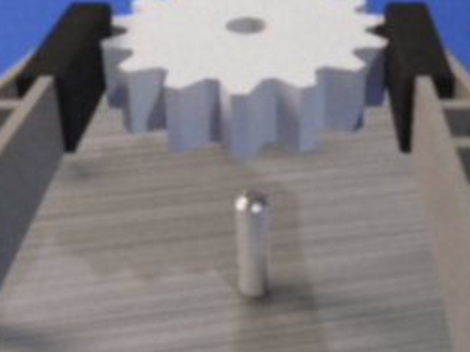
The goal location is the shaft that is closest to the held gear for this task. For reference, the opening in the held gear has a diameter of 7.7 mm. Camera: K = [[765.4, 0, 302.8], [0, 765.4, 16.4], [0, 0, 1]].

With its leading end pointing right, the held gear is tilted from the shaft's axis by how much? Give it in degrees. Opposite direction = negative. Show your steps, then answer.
Leading end at (248, 82)
10 mm back along its center line: (247, 32)
If it were straight, that would be at (246, 33)
The difference has a component of 0.3 px right
At about 5.61 px/mm, that's 0.3 / 5.61 = 0.1 mm
Its upper end leans asin(0.1 / 10) = 1° that way, so its leading end points left
=> -1
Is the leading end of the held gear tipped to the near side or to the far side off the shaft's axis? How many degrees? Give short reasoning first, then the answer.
If it were straight, the held gear would be seen about 62° from end-on
It's seen about 62° from end-on
Its upper end leans 62 - 62 = 0°
=> 0°
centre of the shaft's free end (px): (251, 195)
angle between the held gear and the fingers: 90°
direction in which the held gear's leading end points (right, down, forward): [-0.01, 0.92, 0.39]
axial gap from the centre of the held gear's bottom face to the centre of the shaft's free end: 25.0 mm
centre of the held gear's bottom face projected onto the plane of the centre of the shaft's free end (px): (251, 195)
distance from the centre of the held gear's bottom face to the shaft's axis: 0.0 mm
